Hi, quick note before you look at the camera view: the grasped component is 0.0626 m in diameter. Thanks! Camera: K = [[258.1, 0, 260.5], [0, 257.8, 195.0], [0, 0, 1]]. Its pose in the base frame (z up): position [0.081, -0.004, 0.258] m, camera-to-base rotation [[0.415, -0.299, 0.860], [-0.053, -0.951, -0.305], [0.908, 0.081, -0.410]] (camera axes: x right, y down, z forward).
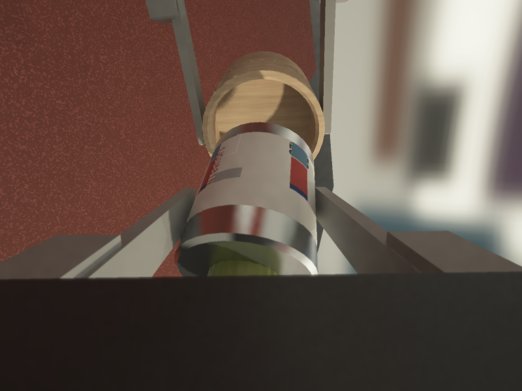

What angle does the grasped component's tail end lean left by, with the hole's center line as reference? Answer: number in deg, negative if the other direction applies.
6
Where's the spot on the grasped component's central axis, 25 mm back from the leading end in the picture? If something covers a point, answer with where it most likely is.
(258, 193)
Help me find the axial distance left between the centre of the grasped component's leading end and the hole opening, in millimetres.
22.5
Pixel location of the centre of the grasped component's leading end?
(263, 164)
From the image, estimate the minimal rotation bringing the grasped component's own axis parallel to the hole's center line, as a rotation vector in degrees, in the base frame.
[-6, 6, -8]
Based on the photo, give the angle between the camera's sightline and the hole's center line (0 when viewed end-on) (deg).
25
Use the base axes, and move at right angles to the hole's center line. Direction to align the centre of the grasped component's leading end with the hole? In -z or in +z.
+z
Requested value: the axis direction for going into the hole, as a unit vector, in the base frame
[0.87, 0.34, -0.36]
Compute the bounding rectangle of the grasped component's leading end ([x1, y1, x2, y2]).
[217, 123, 310, 195]
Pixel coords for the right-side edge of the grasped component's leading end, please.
(309, 167)
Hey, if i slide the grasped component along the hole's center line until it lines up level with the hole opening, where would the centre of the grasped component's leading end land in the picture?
(263, 147)
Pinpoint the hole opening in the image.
(263, 135)
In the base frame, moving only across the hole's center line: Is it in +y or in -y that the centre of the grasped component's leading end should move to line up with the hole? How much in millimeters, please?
8.2 mm +y
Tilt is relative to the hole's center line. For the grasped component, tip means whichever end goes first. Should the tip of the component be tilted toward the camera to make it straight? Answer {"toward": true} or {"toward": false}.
{"toward": false}
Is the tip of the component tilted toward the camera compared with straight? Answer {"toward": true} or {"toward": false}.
{"toward": true}
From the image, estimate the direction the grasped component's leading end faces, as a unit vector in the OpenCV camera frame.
[0.11, -0.74, 0.67]
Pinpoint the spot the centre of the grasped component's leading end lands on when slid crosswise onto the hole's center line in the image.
(262, 151)
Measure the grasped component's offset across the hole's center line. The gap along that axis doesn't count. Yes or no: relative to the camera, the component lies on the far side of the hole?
Yes
